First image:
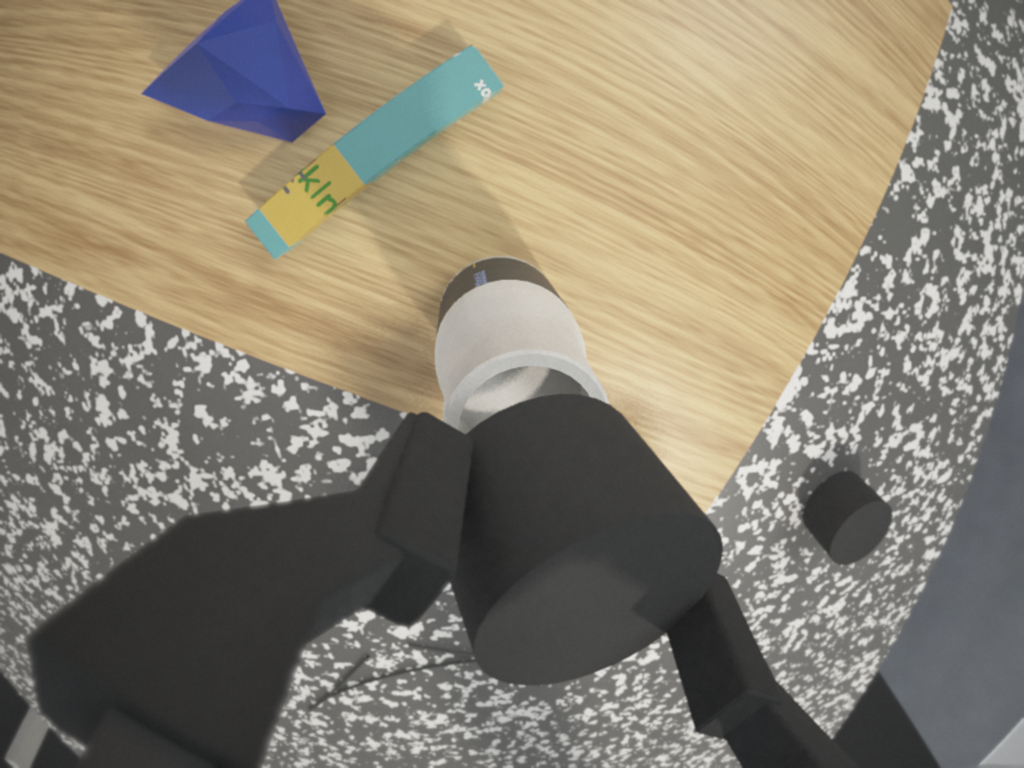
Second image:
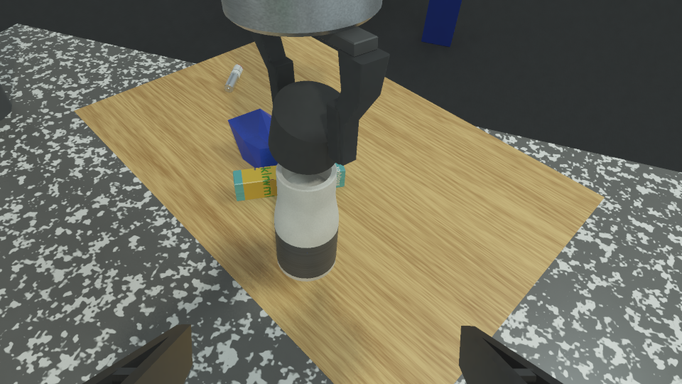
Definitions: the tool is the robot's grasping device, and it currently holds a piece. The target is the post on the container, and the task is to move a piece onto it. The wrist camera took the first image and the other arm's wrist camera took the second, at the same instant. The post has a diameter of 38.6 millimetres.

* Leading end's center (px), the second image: (304, 144)

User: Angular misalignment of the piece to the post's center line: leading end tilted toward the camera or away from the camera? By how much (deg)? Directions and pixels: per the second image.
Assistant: Away, 13°

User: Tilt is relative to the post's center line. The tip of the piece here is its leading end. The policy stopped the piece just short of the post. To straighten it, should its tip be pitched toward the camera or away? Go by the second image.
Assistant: Its tip should be pitched toward the camera.
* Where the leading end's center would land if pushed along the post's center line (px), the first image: (525, 436)
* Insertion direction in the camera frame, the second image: [-0.05, 0.69, 0.72]
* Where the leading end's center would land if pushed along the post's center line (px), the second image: (304, 169)

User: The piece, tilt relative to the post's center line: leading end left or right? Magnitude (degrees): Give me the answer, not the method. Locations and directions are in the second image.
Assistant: Left, 9°

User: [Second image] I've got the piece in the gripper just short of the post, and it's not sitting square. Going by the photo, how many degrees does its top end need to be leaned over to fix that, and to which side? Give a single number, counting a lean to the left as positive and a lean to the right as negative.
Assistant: 9°
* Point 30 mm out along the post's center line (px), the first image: (549, 512)
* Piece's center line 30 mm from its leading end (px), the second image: (313, 111)
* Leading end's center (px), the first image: (537, 487)

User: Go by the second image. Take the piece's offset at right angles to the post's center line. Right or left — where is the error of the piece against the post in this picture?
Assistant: Left

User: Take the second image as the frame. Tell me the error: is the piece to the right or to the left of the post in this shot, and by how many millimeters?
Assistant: To the left, 1 millimeter
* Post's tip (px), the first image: (528, 431)
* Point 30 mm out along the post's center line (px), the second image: (306, 131)
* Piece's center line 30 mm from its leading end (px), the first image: (604, 609)
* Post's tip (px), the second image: (306, 168)

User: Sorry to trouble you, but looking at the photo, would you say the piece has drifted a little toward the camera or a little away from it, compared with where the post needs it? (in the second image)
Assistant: toward

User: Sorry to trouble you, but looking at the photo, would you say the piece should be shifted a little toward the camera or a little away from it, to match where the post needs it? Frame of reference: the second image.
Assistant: away
